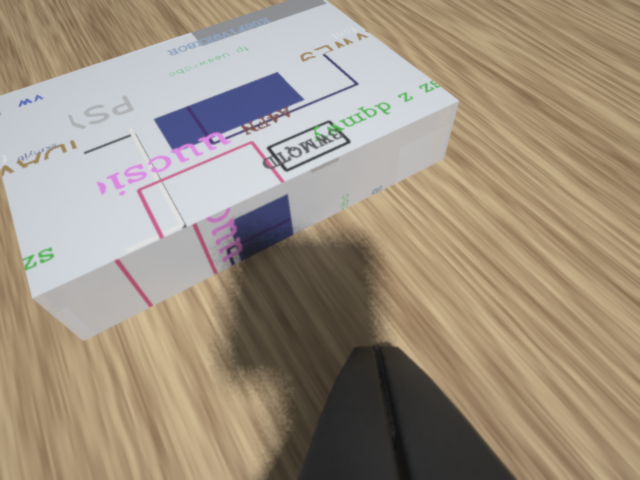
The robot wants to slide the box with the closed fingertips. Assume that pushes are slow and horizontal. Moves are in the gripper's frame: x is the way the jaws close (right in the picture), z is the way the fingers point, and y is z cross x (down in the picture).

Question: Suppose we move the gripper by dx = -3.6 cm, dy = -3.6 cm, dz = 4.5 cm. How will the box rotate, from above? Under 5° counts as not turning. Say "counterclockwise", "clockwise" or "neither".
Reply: neither
